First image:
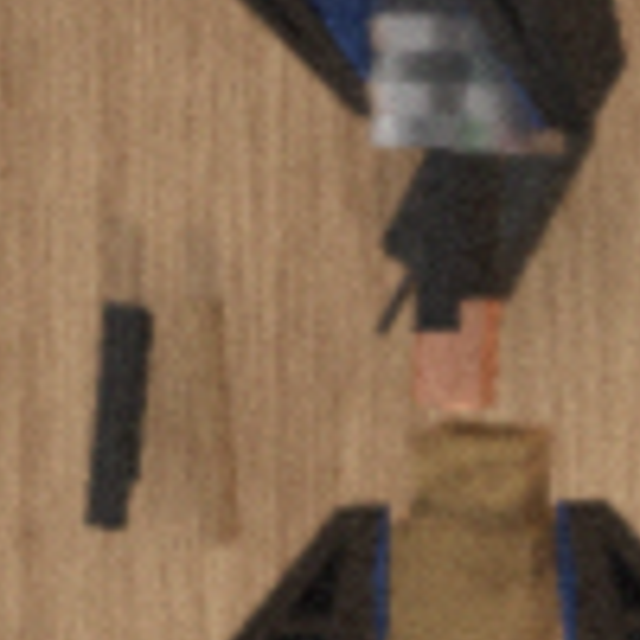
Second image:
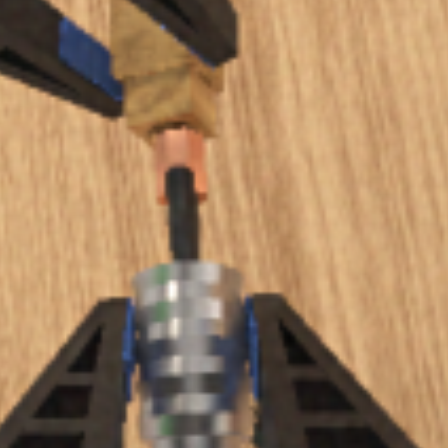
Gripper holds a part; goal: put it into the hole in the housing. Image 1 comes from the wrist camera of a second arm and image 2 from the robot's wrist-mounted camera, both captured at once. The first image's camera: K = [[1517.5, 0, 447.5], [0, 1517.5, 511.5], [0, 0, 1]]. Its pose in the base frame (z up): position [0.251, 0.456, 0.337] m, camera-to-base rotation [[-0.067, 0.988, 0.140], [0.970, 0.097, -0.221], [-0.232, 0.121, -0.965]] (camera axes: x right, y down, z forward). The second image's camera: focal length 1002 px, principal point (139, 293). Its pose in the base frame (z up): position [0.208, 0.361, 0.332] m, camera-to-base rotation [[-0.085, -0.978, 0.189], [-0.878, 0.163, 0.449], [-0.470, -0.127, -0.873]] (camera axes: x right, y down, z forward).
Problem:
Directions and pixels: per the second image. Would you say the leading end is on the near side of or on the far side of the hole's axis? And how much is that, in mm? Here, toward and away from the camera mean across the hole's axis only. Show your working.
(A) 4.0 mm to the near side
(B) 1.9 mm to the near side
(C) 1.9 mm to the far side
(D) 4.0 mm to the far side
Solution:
The second image: leading end at (178, 138), hole at (172, 132)
The first image: leading end at (453, 402), hole at (485, 430)
Let g be the gap along the axis, d the offset away from the second image's camera, and s the offset to the right in the second image
s ≈ 1.0 mm
In the second image it looks 1.1 mm out along the axis: 0.91 g + 0.41 d = 1.1
In the first image it looks -3.2 mm across the axis (right is positive): 0.6 d - 0.8 s = -3.2
Solving: g = 3.0 mm, d = -4.0 mm
So: A
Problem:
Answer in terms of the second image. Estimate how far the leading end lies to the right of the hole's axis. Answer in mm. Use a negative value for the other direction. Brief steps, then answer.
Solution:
Leading end at (178, 138), hole at (172, 132)
Gap along the axis ≈ 3.0 mm
Pushed straight in, it lands at (177, 121)
Its miss has a component of 6.1 px right
Scale that way ≈ 6.24 px/mm
Offset = 6.1 / 6.24 = 1.0 mm
So: +1.0
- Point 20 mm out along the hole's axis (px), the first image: (496, 225)
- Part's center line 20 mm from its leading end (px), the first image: (463, 192)
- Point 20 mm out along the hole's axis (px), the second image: (179, 248)
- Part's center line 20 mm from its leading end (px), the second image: (186, 258)
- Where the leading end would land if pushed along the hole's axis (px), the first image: (452, 433)
